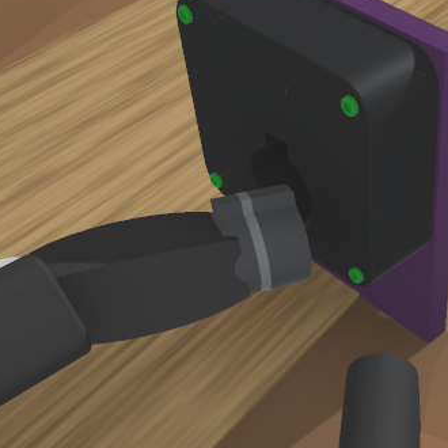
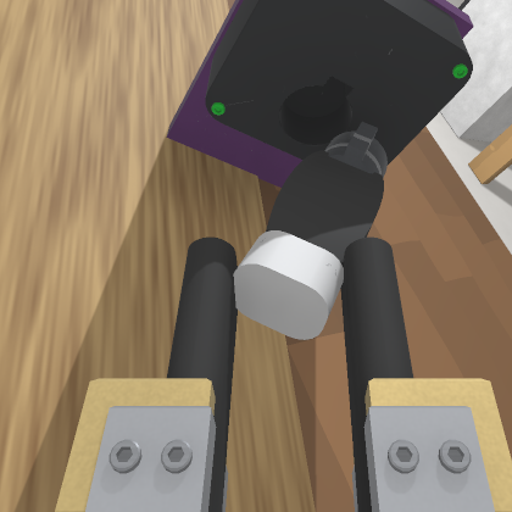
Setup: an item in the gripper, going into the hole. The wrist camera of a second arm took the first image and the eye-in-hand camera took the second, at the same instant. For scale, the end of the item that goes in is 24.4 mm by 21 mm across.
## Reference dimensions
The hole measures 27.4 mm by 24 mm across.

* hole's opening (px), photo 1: [280, 187]
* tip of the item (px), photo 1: [299, 239]
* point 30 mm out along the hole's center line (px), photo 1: [186, 240]
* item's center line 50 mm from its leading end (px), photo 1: [89, 286]
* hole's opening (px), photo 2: [315, 117]
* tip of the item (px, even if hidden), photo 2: [356, 159]
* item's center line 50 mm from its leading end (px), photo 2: [310, 242]
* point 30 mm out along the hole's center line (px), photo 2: [319, 179]
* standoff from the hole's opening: 9.0 mm
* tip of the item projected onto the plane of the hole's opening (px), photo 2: [354, 142]
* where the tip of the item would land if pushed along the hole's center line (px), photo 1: [325, 222]
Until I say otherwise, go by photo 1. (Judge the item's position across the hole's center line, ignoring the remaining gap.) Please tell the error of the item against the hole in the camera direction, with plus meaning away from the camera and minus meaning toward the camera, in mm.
-10.6 mm
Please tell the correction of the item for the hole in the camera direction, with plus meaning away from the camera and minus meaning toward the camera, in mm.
+10.6 mm
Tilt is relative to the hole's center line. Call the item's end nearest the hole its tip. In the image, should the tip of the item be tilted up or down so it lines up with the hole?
up
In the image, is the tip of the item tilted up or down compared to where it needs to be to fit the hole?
down
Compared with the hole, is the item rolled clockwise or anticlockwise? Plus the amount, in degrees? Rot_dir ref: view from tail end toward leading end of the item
anticlockwise, 18°
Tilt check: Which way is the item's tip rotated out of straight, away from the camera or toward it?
The tip is rotated 16° toward the camera.
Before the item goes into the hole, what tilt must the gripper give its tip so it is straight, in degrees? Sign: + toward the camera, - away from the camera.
-16°
